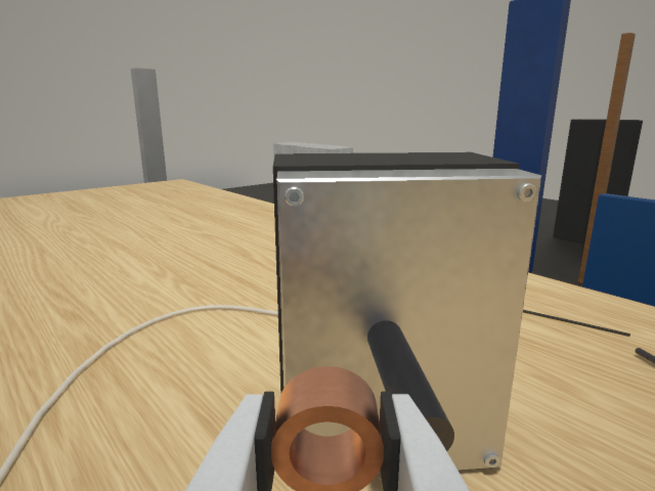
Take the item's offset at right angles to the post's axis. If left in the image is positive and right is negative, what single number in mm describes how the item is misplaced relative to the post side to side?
+21.7 mm

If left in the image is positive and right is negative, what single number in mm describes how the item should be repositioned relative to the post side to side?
-21.7 mm

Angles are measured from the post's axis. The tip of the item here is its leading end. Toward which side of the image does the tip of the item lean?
Right

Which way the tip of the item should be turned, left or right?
It should be turned to the left.

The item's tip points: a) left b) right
b

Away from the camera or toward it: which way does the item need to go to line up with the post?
away

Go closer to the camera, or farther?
Farther.

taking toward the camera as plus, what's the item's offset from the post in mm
+20.2 mm

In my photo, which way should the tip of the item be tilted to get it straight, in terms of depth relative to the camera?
Toward the camera

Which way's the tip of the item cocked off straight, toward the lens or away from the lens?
Away
